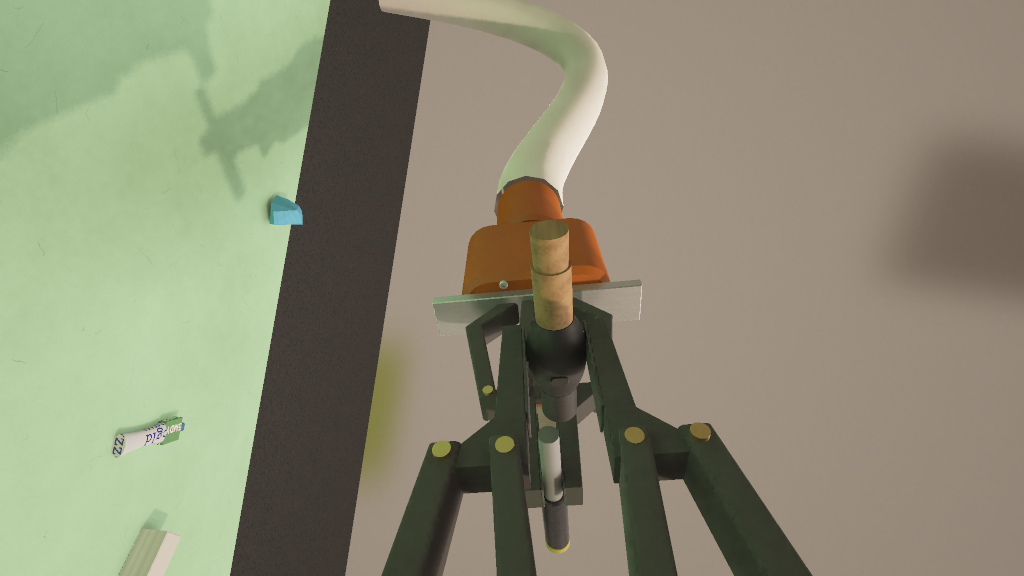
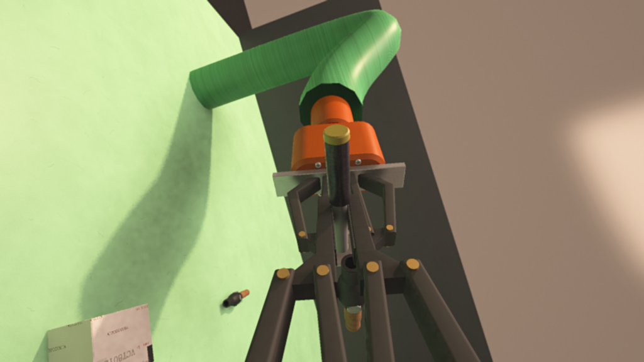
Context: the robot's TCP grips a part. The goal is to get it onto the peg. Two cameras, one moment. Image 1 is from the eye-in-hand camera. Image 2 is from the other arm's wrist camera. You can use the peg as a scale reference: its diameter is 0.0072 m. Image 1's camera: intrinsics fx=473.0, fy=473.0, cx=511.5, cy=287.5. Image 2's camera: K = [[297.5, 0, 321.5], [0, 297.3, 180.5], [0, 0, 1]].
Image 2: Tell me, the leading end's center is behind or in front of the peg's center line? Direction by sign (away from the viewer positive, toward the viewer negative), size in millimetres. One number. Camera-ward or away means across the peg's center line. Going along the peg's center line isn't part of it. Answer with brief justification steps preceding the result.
Leading end at [352, 262], peg at [341, 247]
Gap along the axis ≈ 2.8 mm
Pushed straight on, it lands at [351, 259]
Its miss has a component of 12.0 px toward the viewer
Scale that way ≈ 1.51 px/mm
Offset = 12.0 / 1.51 = 7.9 mm
Answer: -7.9

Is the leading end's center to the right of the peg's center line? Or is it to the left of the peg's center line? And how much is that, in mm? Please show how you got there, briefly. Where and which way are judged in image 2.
Leading end at [352, 262], peg at [341, 247]
Gap along the axis ≈ 2.8 mm
Pushed straight on, it lands at [351, 259]
Its miss has a component of 9.7 px to the right
Scale that way ≈ 1.84 px/mm
Offset = 9.7 / 1.84 = 5.3 mm
Answer: Right, 5.3 mm
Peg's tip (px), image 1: [548, 434]
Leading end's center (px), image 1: [559, 408]
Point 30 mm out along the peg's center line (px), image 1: [543, 372]
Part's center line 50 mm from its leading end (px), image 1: [552, 294]
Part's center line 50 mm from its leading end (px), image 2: [352, 308]
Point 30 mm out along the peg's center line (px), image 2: [343, 278]
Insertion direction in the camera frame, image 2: [-0.07, -0.77, -0.63]
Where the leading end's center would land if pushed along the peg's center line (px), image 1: [559, 413]
